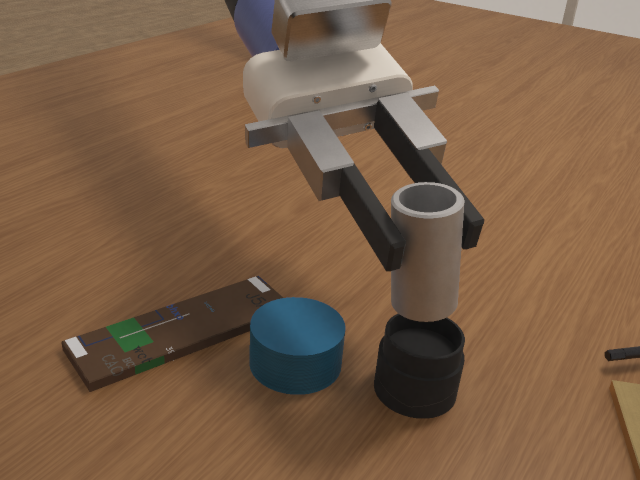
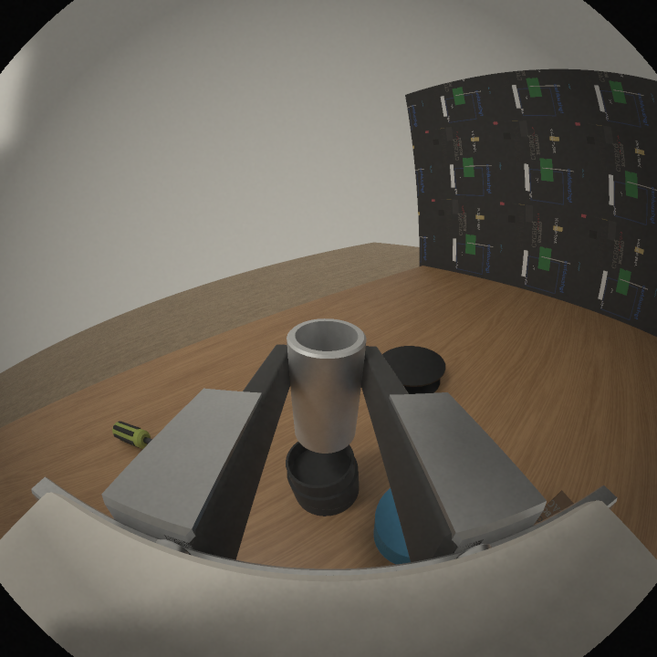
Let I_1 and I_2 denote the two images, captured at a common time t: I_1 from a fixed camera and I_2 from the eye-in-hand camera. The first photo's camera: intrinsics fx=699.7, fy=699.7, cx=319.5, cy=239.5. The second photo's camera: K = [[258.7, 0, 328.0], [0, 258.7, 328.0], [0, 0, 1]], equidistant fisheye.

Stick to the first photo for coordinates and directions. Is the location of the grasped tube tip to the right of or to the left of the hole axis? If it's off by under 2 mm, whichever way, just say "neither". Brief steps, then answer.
Tip at [424, 300], hole at [425, 332]
Gap along the axis ≈ 24.5 mm
Pushed straight in, it lands at [417, 338]
Its miss has a component of 6.4 px to the left
Scale that way ≈ 1.9 px/mm
Offset = 6.4 / 1.9 = 3.4 mm
Answer: Left
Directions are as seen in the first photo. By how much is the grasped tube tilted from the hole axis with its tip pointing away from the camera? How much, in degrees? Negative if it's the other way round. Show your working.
If it were straight, the grasped tube would be seen about 56° from end-on
It's seen about 53° from end-on
Its top leans 56 - 53 = 3° nearer to the camera, so its tip points further from the camera
Answer: 3
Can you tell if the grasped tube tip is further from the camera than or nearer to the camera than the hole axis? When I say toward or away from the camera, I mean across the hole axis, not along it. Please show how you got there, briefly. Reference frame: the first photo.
The first photo: tip at [424, 300], hole at [425, 332]
The second photo: tip at [325, 429], hole at [319, 458]
Let g be the gap along the axis, d the offset away from the first photo's camera, and s the offset to the right in the first photo
s ≈ -3.4 mm
In the first photo it looks 16.0 mm out along the axis: 0.8 g + 0.6 d = 16.0
In the second photo it looks 15.7 mm out along the axis: 0.59 g - 0.55 d + 0.6 s = 15.7
Solving: g = 24.5 mm, d = -6.0 mm
Answer: Nearer
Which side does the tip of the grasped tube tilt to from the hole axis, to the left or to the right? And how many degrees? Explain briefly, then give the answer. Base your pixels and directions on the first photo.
Tip at [424, 300]
50 mm back along its center line: [426, 216]
If it were straight, that would be at [439, 215]
The difference has a component of 11.7 px to the left
At about 2.13 px/mm, that's 11.7 / 2.13 = 5.5 mm
Its top leans asin(5.5 / 50) = 6° that way, so its tip points to the right
Answer: Right, 6°
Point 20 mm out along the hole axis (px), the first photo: [430, 302]
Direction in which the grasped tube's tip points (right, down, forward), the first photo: [0.05, 0.84, 0.53]
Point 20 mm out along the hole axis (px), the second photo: [314, 438]
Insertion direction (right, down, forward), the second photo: [0.11, 0.89, 0.44]
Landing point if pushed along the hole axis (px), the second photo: [329, 454]
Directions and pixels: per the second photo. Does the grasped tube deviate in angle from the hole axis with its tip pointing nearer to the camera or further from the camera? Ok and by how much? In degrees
Further, 2°
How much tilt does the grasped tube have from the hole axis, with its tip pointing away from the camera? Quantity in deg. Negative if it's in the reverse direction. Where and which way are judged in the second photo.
2
